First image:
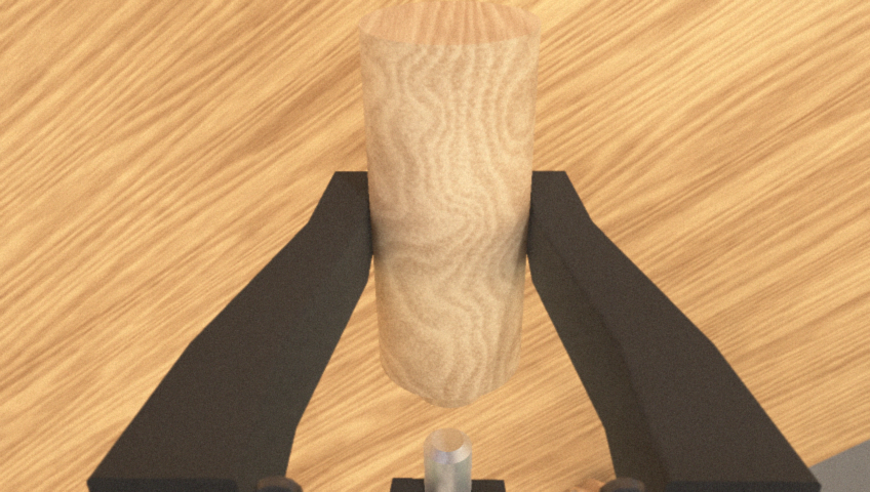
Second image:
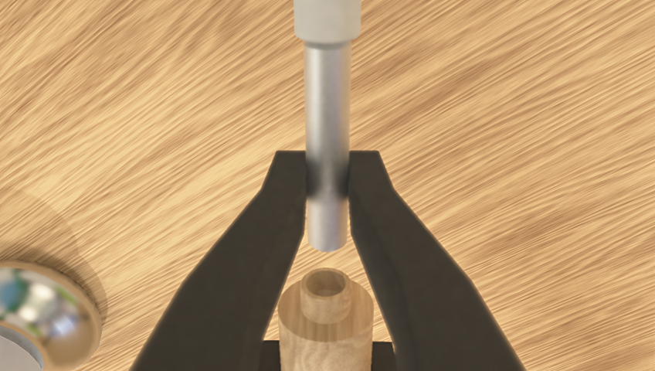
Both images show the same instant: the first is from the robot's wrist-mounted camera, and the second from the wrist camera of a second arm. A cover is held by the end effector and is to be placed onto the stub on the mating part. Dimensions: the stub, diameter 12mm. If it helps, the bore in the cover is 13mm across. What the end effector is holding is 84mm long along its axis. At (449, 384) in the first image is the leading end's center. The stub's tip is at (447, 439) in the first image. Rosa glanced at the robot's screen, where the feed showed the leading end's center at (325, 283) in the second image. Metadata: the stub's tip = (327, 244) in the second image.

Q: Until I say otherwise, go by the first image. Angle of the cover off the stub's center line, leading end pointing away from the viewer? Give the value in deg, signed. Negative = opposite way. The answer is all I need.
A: 0.0

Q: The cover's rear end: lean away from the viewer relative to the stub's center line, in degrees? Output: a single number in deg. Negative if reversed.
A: 0.0

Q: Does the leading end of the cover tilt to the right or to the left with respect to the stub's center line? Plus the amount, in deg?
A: 0.0 deg

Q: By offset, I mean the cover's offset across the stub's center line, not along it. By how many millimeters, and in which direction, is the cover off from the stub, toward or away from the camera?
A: 1.5 mm away from the camera

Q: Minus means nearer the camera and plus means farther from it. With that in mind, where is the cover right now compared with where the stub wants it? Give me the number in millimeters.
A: +1.5 mm
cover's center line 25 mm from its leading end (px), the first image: (449, 296)
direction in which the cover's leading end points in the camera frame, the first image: [0.01, 0.86, 0.51]
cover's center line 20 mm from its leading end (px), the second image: (325, 328)
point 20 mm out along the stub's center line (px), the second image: (327, 294)
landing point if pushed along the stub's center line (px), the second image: (325, 241)
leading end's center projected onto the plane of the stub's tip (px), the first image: (449, 435)

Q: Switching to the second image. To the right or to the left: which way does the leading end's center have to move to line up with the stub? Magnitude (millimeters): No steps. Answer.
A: 0.5 mm right

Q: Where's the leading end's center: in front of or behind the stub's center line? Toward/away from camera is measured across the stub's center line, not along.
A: behind

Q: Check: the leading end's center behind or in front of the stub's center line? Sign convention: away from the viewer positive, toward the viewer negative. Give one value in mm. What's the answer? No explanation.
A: +1.5
